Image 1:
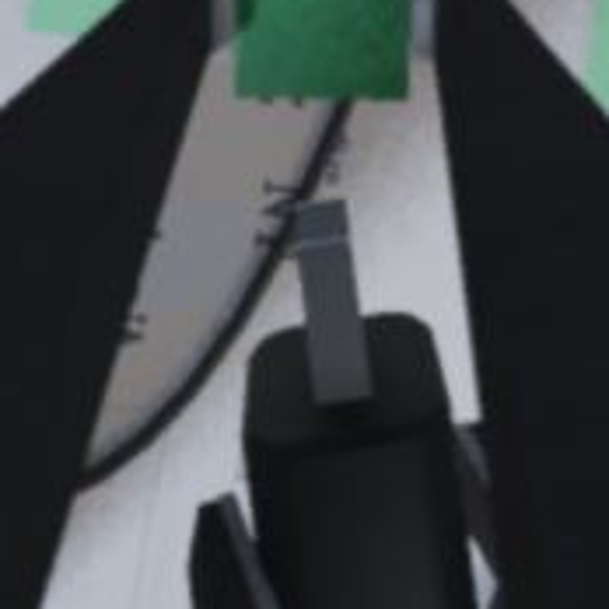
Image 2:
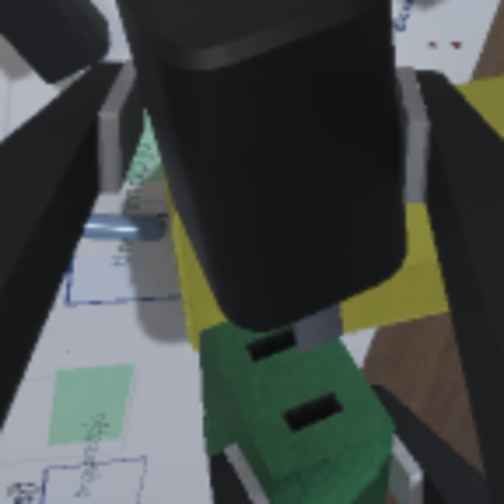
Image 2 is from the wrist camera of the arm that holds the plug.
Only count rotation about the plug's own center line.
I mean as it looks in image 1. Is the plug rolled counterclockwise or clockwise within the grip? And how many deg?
clockwise, 24.5°

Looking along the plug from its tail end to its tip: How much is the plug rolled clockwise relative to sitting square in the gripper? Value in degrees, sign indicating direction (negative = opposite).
-24.5

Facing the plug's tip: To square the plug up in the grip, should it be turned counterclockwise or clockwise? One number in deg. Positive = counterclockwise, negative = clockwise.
24.5
